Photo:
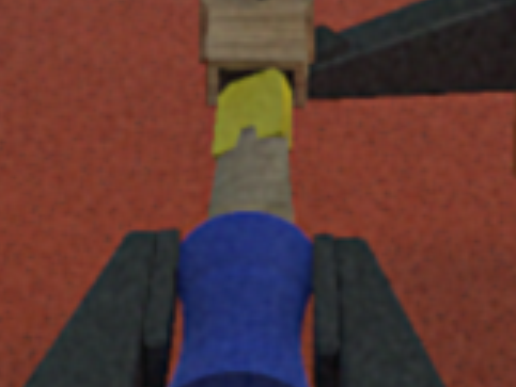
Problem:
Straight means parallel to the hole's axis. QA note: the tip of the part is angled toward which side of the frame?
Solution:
Right
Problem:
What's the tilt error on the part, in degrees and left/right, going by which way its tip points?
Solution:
2° right
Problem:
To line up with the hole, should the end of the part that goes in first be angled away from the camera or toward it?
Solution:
away
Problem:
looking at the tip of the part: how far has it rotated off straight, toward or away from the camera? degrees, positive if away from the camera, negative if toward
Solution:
-3°
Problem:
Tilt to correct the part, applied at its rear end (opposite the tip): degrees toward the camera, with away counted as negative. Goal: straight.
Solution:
3°
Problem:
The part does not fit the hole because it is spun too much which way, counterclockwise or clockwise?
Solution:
counterclockwise
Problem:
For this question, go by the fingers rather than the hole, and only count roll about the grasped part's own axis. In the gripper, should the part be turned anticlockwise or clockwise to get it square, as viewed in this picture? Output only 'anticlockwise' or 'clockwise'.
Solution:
clockwise
